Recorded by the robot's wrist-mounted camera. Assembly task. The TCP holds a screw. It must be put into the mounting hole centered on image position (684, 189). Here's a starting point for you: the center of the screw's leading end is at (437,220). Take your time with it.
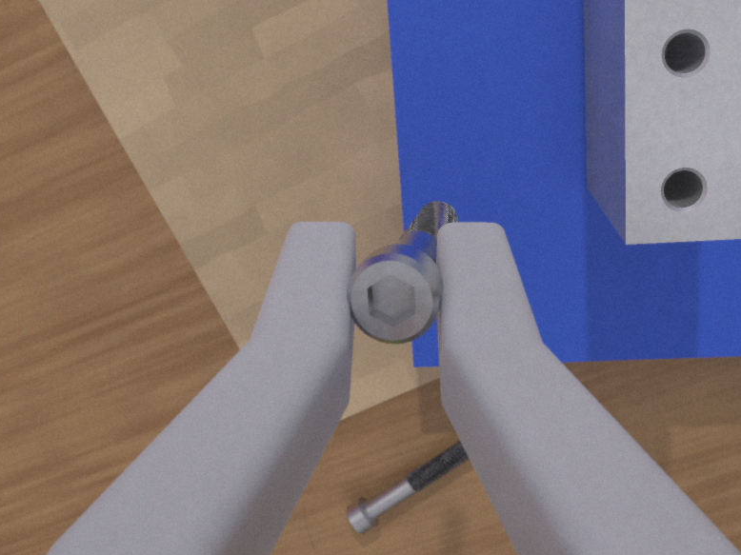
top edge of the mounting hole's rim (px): (685,171)
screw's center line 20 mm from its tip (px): (421,249)
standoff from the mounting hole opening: 18.7 mm
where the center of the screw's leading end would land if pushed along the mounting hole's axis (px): (441,194)

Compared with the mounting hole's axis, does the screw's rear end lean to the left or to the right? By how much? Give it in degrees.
left, 4°

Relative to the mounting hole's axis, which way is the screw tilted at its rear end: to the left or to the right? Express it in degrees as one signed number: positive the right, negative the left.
-4

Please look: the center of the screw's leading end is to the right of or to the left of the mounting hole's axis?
left

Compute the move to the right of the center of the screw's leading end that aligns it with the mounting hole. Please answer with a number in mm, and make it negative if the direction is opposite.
39.5

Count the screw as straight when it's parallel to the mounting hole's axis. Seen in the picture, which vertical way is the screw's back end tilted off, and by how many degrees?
Up, 3°

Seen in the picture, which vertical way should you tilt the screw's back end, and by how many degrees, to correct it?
Down, 3°

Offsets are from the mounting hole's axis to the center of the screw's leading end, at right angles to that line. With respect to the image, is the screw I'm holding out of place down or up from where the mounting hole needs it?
down

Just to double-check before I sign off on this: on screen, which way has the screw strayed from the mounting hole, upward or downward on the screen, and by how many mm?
Downward, 1.6 mm
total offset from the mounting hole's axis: 39.5 mm
